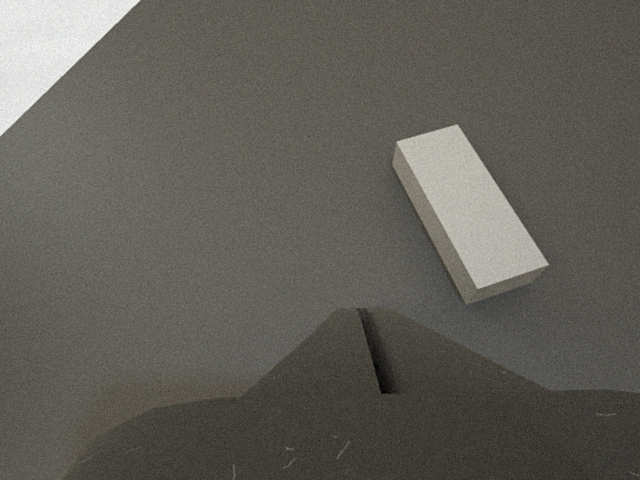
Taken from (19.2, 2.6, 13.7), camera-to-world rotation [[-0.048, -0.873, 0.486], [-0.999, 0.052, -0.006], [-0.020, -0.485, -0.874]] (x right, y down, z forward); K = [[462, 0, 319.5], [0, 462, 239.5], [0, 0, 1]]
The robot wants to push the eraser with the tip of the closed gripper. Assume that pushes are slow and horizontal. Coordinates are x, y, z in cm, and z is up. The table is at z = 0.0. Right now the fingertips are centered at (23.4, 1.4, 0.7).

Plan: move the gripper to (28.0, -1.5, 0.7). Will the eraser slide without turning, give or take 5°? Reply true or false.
false

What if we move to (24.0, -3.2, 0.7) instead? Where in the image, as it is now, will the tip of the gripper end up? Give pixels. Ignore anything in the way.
(515, 301)

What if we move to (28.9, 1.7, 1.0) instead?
(339, 170)

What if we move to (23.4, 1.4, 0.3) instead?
(360, 333)

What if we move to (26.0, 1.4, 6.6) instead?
(365, 115)

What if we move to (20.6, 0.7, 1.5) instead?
(404, 427)
